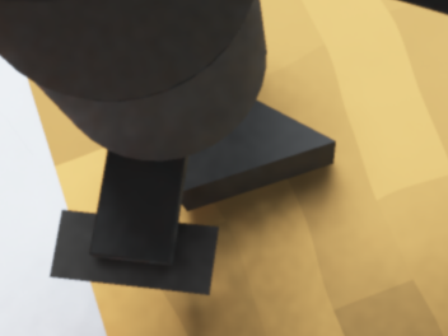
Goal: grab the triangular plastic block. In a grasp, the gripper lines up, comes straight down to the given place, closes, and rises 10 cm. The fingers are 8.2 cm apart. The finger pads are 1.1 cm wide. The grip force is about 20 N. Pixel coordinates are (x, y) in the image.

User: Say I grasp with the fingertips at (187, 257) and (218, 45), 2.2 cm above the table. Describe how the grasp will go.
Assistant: It's held firmly, and lifts cleanly.
